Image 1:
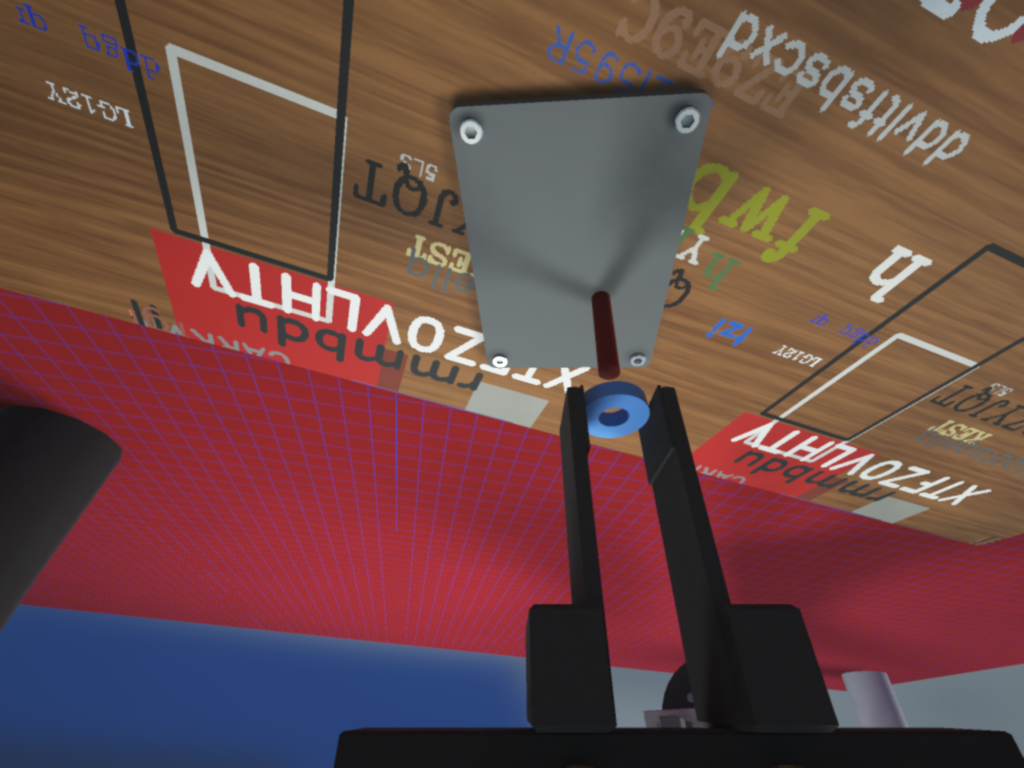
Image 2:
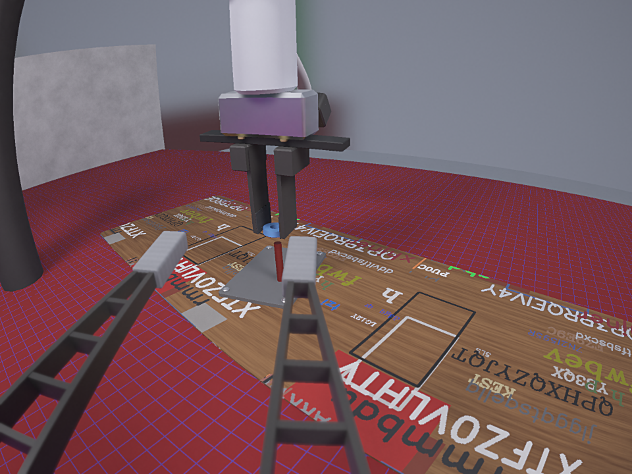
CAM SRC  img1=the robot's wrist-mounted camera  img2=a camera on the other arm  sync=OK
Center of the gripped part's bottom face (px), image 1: [611, 403]
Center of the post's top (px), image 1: [609, 372]
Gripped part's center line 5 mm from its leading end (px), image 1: [613, 417]
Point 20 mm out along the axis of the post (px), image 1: [615, 428]
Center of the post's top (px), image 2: [277, 242]
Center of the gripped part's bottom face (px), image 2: [275, 232]
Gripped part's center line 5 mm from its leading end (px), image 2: [275, 227]
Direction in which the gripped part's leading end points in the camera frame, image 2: [-0.03, 0.92, 0.38]
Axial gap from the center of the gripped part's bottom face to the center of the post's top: 9.7 mm
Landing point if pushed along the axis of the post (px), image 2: [276, 243]
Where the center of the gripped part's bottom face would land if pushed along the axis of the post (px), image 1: [608, 377]
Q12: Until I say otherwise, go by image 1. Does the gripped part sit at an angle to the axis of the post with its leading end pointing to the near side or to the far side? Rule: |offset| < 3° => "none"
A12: none
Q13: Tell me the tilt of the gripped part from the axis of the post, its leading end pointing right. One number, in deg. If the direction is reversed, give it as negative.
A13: -4
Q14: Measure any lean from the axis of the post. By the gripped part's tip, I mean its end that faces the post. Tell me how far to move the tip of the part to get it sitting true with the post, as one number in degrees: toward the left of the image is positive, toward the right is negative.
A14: -4°
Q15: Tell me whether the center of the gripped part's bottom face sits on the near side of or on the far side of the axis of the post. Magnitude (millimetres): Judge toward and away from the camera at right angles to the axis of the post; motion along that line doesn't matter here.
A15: 2.2 mm to the far side
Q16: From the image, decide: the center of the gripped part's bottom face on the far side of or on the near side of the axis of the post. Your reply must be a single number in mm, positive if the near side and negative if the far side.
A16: -2.2
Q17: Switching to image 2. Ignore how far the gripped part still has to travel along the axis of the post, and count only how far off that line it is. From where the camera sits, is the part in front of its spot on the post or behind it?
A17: in front
